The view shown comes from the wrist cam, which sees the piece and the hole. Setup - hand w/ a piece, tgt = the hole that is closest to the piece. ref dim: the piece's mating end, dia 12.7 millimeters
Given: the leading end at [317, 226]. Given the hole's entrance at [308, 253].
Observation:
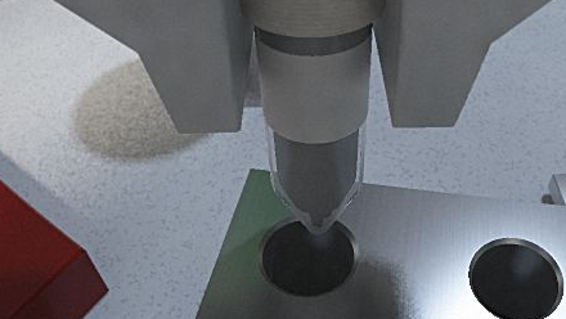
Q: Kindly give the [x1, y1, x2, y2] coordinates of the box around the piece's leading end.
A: [307, 218, 328, 234]

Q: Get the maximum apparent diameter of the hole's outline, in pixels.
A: 93

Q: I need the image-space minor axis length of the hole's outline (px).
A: 76

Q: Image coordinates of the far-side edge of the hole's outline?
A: [307, 217]

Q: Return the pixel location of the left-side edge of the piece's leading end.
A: [307, 226]

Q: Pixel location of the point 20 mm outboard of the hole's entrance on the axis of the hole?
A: [303, 161]

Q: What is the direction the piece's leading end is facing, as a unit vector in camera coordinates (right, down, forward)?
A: [0.04, 0.73, 0.68]

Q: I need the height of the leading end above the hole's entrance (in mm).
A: 1.4

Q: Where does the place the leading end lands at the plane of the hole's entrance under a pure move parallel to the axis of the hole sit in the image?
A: [318, 231]

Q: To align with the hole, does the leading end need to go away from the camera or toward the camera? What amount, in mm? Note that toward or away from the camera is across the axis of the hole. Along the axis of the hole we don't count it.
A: 4.0 mm toward
